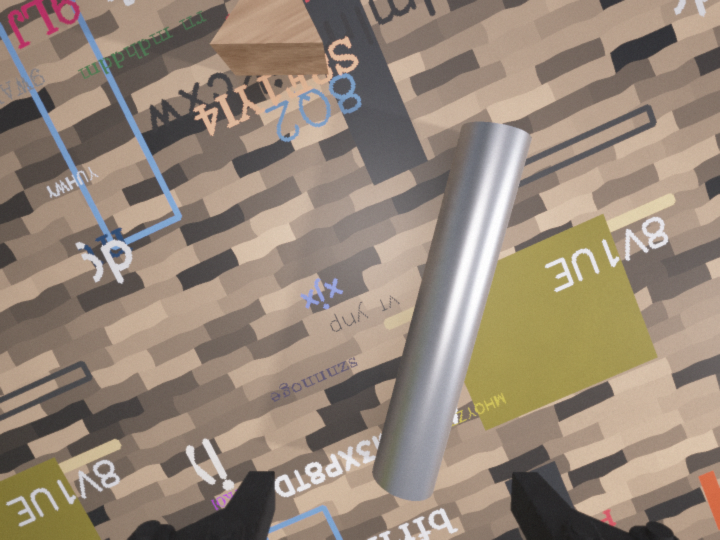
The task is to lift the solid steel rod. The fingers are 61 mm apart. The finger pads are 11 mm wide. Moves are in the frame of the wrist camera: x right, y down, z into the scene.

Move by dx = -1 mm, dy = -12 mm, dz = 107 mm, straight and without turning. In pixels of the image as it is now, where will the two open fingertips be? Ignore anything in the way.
(316, 356) and (434, 357)

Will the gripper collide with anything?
Yes

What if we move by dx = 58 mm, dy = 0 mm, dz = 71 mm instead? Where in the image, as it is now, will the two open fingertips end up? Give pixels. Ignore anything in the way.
(444, 403) and (586, 403)
